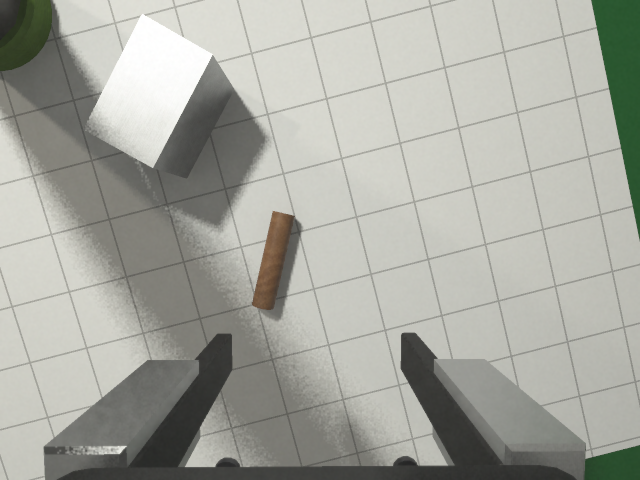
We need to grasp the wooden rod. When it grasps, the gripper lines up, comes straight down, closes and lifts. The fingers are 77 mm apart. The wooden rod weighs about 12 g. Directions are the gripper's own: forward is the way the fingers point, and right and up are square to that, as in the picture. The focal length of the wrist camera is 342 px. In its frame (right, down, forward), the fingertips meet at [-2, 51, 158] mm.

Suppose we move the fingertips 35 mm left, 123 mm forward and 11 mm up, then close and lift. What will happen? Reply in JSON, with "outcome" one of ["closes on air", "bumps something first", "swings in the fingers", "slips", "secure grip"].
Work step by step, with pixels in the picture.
Open fingertips: [226, 280] and [320, 280]
Their height above the table: 7 mm
Way in: clear.
The fingers overlap it by 11 mm from their tips.
Width at the pads: 20 mm
Once gripped, the pads press on it head-on.
Weight: about 12 g
Center of mass: [273, 260], 17 mm horizontally from the middle of where it's gripped
The pads can hold that.
Answer: {"outcome": "secure grip"}
